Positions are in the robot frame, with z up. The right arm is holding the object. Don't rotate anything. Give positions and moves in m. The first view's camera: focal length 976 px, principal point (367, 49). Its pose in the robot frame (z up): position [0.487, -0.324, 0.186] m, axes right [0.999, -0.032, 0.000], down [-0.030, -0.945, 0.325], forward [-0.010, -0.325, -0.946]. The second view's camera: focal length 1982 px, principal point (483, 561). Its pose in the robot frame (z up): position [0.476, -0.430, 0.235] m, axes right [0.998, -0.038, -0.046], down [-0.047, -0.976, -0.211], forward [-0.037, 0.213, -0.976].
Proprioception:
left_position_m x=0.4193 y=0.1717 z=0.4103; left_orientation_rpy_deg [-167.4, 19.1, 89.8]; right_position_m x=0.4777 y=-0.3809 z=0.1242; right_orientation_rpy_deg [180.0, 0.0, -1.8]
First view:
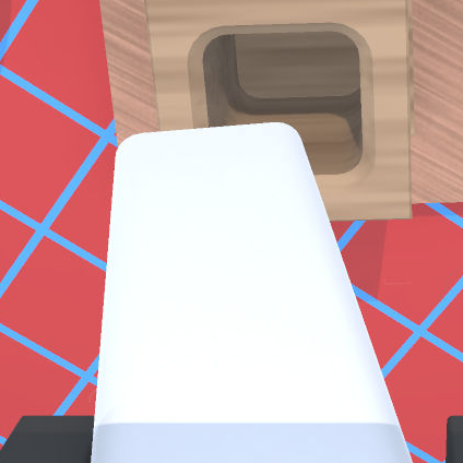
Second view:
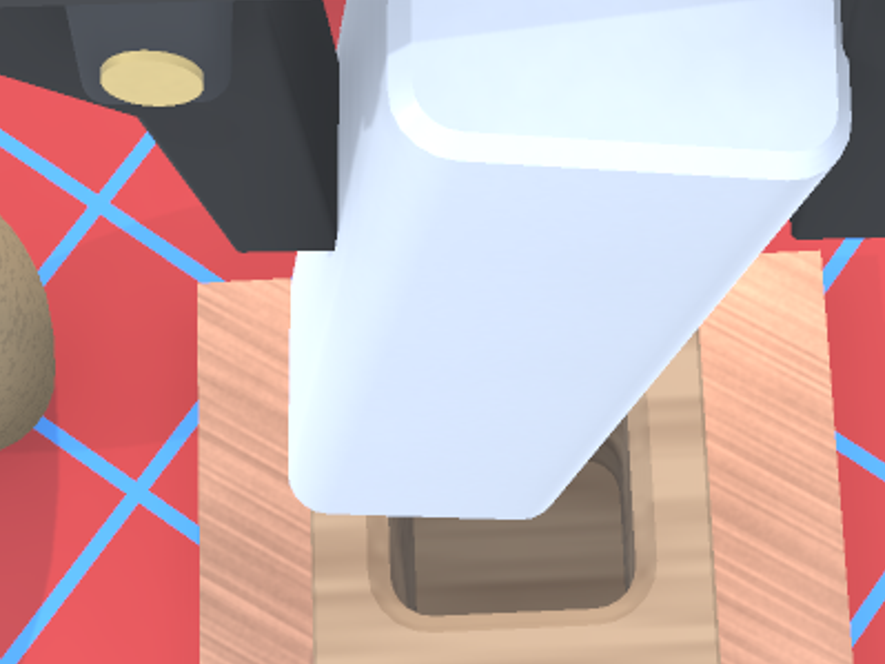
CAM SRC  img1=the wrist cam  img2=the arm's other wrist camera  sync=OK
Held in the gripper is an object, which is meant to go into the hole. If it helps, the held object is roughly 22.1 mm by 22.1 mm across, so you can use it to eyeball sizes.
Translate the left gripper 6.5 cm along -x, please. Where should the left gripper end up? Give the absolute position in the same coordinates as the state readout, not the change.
x=0.3543 y=0.1717 z=0.4103
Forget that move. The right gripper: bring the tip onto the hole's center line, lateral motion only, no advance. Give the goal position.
x=0.4836 y=-0.3815 z=0.1242
